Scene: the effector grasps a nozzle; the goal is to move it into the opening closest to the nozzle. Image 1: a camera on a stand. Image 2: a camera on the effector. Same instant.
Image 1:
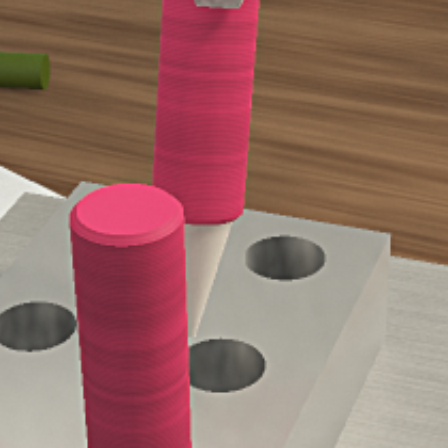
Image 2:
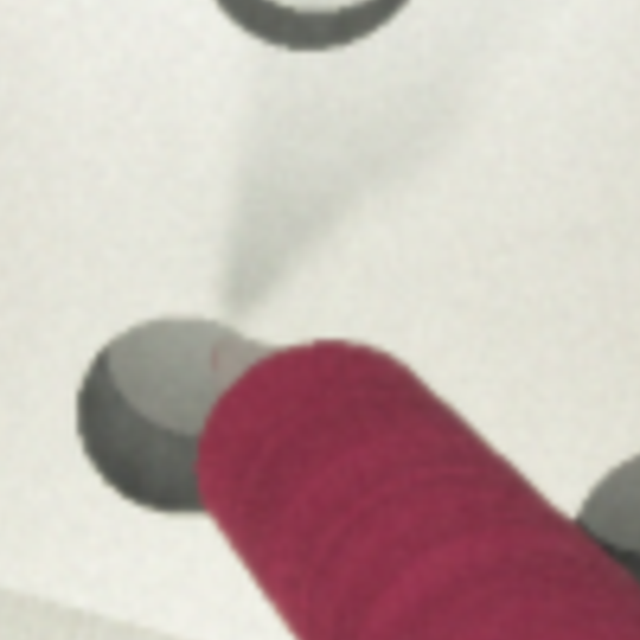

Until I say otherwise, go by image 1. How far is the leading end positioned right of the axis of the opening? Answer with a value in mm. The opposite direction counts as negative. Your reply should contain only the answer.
-5
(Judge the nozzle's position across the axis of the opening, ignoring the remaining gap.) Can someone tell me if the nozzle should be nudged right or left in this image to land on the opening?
It should be nudged right.
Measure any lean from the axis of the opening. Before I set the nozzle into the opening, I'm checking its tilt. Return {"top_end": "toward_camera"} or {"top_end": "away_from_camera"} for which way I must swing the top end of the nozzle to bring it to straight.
{"top_end": "toward_camera"}
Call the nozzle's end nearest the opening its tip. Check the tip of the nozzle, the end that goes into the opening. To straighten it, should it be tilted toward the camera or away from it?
Away from it
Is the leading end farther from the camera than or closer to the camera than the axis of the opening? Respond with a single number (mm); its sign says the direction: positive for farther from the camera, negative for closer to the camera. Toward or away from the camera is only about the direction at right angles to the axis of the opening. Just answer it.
4
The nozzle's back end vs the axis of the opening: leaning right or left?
right
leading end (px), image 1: (188, 334)
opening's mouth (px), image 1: (220, 364)
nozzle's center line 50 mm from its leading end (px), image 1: (208, 29)
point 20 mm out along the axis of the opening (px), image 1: (218, 262)
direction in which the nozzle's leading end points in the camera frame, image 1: [-0.05, 0.96, 0.29]
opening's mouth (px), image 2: (181, 416)
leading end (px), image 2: (229, 351)
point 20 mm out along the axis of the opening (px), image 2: (157, 504)
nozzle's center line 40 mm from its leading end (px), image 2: (421, 575)
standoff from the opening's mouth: 3 mm
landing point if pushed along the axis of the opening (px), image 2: (232, 339)
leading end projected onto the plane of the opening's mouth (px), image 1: (189, 350)
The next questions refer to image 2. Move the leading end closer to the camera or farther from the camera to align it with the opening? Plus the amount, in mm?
farther, 6 mm
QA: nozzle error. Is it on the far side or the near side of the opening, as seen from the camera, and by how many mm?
Near side, 6 mm
